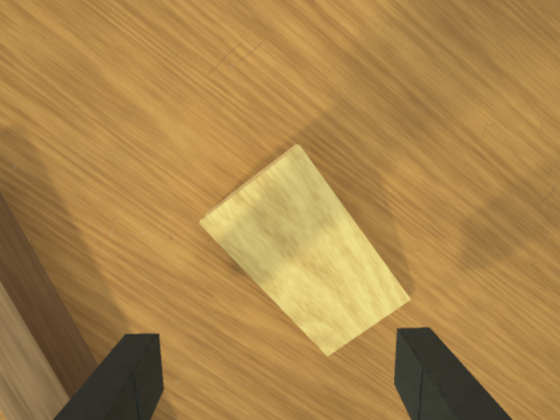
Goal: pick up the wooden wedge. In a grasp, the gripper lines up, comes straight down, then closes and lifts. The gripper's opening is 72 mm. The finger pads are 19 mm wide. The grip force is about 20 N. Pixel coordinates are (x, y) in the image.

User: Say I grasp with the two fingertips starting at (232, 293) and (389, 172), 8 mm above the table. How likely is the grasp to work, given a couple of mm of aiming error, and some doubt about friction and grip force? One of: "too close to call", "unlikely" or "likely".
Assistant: likely
